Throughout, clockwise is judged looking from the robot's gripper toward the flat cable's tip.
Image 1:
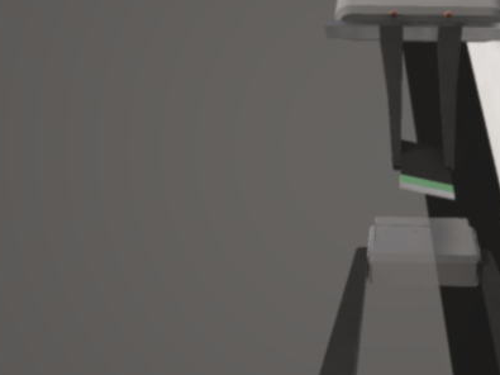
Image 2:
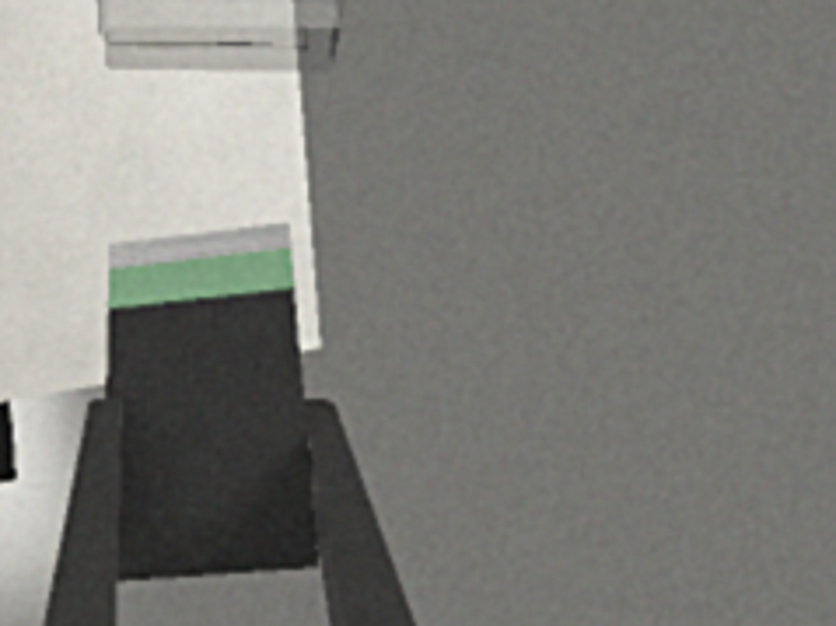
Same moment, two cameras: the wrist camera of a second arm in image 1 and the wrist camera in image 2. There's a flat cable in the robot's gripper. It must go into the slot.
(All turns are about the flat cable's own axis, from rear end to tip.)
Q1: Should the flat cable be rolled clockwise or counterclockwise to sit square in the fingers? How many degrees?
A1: 13° clockwise
